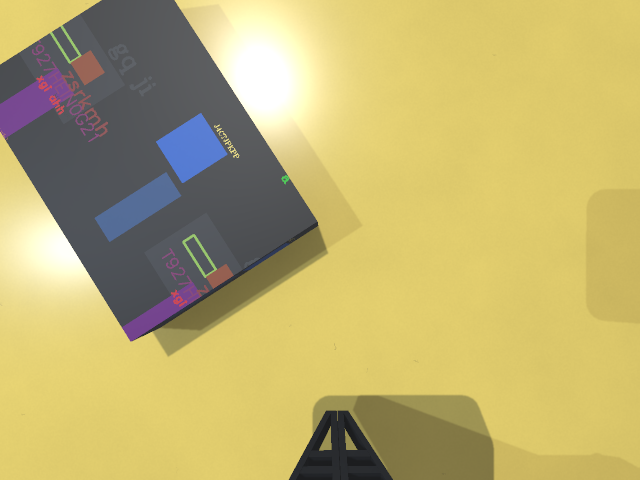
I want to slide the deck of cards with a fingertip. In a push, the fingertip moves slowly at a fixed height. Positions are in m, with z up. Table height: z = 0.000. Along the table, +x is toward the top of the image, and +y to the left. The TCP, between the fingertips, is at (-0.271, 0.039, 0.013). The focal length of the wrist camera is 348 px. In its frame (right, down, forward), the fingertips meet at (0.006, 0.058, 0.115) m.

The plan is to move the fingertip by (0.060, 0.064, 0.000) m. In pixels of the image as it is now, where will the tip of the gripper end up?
(147, 234)

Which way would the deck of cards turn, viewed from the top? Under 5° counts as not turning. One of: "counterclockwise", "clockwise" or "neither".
clockwise

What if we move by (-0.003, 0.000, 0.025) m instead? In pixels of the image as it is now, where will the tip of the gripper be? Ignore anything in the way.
(340, 474)

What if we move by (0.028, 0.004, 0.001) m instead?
(325, 332)
